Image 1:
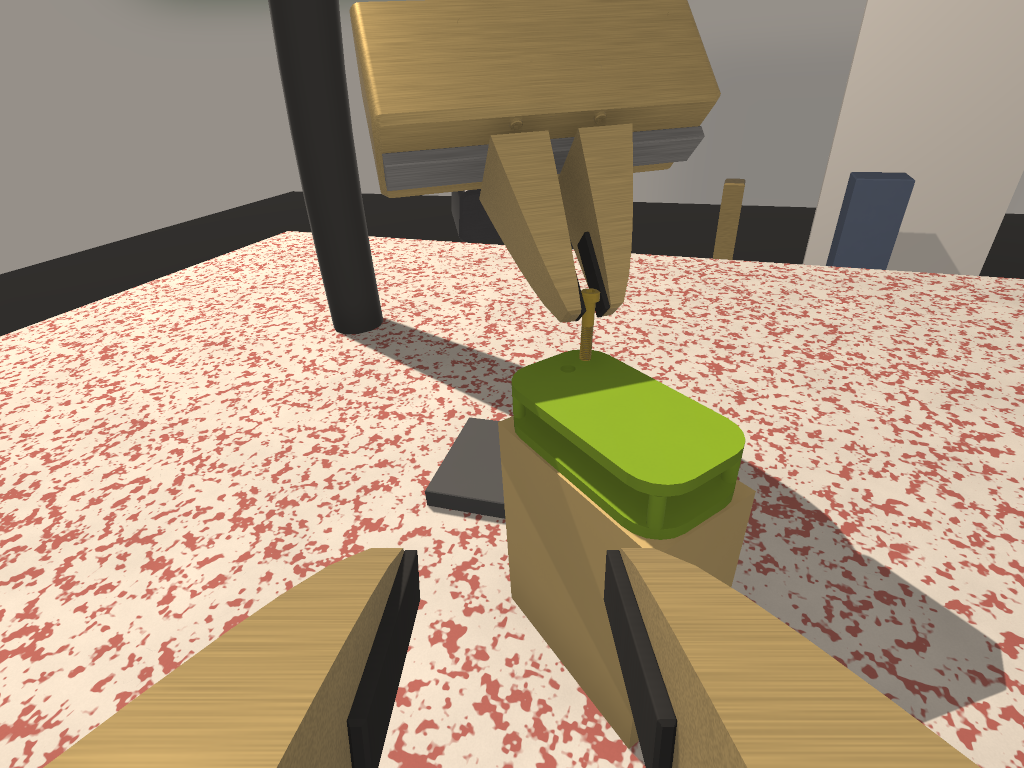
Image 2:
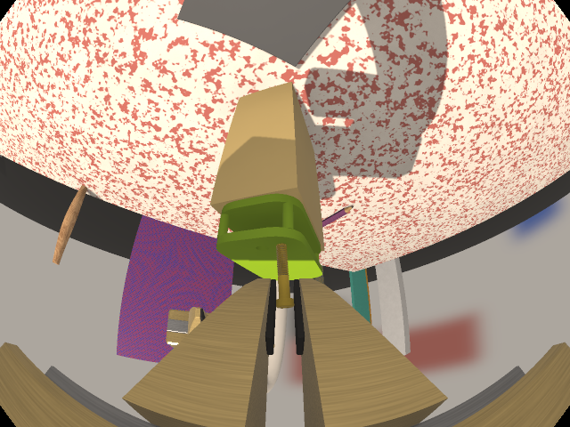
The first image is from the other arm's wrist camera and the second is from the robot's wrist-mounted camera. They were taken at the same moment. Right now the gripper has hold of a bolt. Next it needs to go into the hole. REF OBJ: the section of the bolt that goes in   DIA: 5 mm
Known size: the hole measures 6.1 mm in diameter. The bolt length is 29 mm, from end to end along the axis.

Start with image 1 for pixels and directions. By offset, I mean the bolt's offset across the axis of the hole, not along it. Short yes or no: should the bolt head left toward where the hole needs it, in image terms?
Yes
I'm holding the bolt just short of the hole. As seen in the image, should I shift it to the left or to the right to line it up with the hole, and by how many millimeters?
To the left, 7 mm
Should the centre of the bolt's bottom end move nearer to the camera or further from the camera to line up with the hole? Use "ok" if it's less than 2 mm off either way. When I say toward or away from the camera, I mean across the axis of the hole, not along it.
nearer
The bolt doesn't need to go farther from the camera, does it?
No, it doesn't.
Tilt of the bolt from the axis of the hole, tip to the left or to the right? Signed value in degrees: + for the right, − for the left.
-3
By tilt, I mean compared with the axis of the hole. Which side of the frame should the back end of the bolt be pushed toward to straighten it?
Left
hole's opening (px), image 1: (568, 368)
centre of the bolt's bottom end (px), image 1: (585, 358)
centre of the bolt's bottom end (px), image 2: (281, 245)
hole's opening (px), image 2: (262, 248)
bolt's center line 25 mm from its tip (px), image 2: (284, 299)
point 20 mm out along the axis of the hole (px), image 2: (260, 289)
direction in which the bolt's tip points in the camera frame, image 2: [-0.06, -0.84, 0.53]
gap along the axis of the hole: 0 mm
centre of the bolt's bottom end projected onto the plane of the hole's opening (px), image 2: (281, 244)
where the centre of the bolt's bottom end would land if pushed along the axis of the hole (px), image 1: (585, 359)
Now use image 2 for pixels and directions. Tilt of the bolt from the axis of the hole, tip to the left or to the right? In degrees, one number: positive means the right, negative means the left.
-3
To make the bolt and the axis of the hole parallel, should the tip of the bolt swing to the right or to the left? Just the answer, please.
right
